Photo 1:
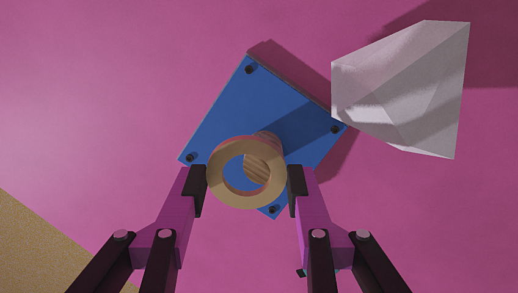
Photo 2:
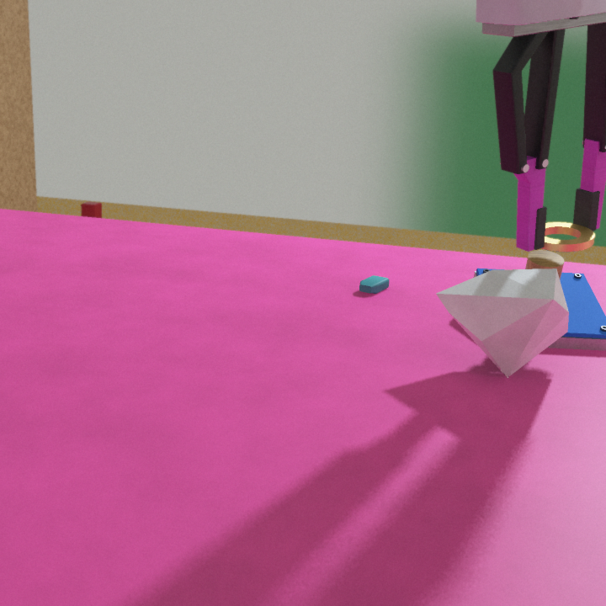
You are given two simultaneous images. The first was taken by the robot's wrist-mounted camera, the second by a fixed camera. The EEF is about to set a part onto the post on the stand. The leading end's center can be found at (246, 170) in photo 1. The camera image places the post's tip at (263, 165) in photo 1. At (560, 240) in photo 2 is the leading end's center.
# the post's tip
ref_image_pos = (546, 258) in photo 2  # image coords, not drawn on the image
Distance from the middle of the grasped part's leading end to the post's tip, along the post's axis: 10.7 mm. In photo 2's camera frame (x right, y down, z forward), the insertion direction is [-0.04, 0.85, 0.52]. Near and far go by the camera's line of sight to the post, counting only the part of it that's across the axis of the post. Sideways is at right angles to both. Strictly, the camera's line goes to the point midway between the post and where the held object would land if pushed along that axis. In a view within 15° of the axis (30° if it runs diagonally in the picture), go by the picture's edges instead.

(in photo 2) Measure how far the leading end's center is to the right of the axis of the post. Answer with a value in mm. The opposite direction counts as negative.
6
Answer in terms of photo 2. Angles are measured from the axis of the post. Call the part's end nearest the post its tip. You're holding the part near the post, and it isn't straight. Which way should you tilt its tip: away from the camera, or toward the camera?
away
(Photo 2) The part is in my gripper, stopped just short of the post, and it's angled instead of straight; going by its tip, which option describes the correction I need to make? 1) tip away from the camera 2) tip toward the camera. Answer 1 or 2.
1
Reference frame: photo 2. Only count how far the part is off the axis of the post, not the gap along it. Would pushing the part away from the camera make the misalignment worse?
Yes
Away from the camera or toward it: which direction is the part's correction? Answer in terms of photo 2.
Toward the camera.
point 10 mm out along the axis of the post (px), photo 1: (263, 172)
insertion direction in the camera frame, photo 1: [0.01, -0.31, 0.95]
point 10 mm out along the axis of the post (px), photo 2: (549, 243)
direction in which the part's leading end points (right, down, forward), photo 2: [0.05, 0.91, 0.42]
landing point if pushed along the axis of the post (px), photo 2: (556, 256)
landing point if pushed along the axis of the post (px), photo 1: (247, 163)
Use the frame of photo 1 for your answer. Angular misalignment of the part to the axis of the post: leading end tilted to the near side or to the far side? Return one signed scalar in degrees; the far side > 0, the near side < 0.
-8
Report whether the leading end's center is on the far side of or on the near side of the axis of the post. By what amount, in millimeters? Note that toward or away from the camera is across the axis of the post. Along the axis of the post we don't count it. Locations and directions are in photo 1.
near side, 1 mm
